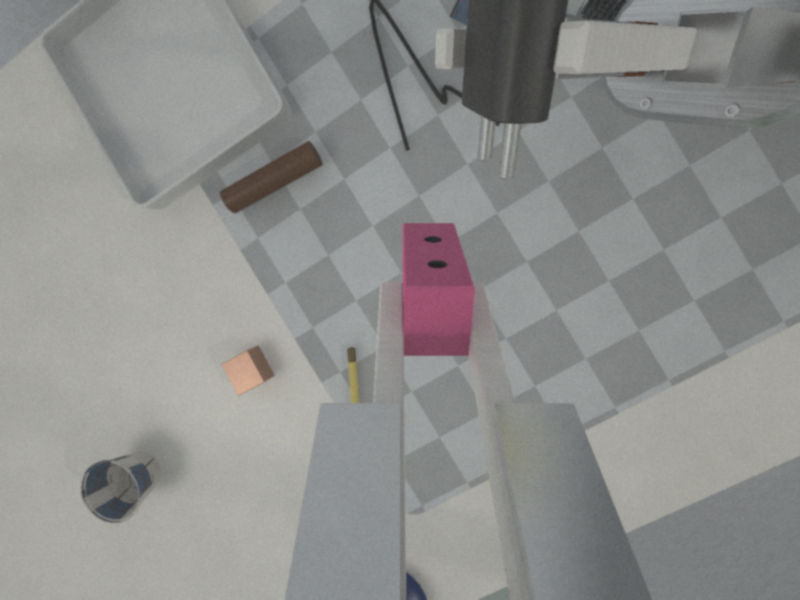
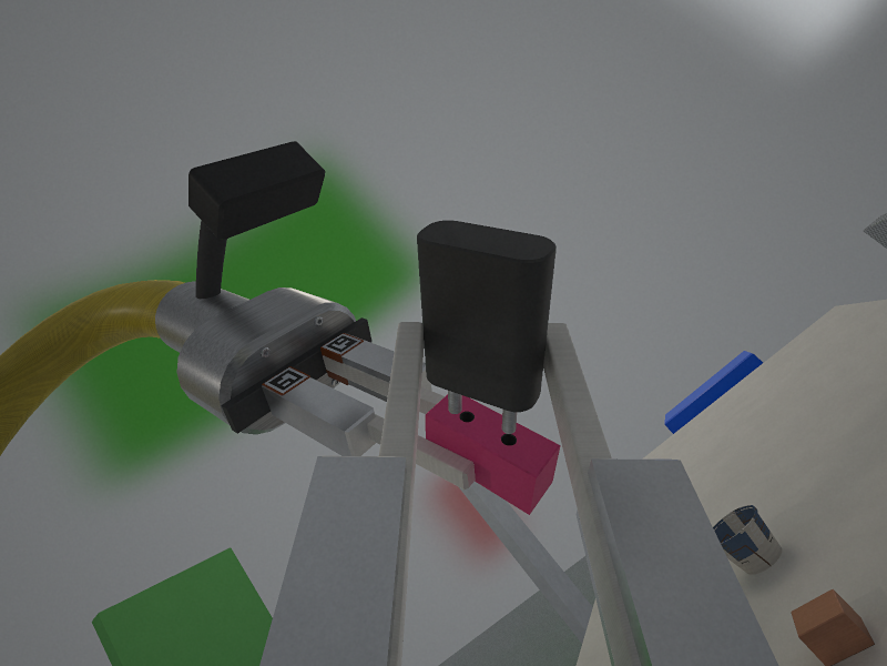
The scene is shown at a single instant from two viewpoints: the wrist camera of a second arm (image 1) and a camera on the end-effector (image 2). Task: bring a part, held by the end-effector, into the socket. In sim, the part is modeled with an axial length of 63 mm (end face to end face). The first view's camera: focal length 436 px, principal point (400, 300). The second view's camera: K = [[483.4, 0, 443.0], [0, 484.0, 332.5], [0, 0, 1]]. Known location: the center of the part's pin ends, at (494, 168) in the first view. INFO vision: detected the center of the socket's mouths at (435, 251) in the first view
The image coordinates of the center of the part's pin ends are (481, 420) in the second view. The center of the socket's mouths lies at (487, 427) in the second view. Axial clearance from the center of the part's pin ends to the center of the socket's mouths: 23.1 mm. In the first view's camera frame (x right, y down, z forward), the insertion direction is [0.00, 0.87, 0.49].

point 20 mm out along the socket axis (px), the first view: (437, 185)
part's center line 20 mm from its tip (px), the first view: (503, 93)
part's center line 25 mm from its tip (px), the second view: (482, 358)
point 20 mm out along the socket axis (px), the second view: (490, 389)
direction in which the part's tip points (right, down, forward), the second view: [0.03, 0.82, 0.57]
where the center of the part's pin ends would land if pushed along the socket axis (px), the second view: (478, 466)
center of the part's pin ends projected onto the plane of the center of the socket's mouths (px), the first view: (486, 241)
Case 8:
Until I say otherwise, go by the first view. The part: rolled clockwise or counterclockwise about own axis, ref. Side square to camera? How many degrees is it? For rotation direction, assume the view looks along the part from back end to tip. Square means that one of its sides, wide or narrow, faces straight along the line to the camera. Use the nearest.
counterclockwise, 21 degrees
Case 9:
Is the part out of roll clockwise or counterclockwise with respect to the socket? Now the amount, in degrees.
counterclockwise, 9 degrees
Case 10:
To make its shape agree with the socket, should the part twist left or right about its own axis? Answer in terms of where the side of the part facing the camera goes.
left
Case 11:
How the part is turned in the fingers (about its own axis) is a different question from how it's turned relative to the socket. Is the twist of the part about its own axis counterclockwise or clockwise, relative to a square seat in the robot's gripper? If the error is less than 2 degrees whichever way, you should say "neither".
clockwise
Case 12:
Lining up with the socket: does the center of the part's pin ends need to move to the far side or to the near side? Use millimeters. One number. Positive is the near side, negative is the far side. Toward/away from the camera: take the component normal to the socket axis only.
9.8
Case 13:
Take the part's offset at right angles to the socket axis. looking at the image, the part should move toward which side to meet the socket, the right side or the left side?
the left side
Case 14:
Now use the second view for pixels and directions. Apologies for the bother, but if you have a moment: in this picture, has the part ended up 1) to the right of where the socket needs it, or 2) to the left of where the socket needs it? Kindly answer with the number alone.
2
